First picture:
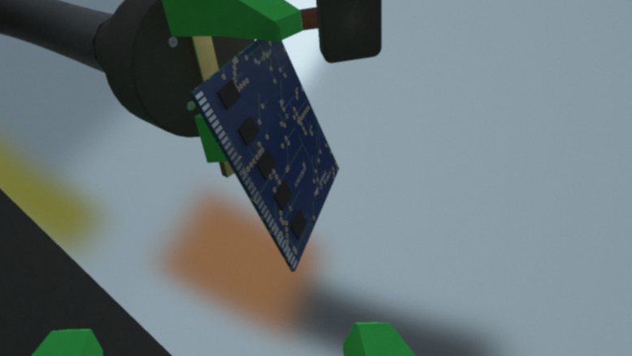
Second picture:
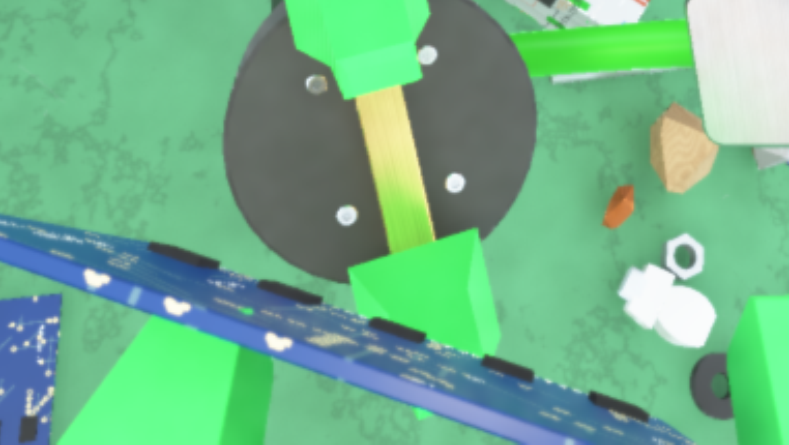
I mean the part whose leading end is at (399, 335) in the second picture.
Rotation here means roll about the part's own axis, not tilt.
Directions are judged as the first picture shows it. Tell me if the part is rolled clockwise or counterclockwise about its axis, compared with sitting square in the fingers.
counterclockwise
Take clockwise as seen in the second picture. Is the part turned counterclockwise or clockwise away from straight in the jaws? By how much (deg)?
clockwise, 19 degrees
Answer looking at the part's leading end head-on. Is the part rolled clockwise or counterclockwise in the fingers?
counterclockwise
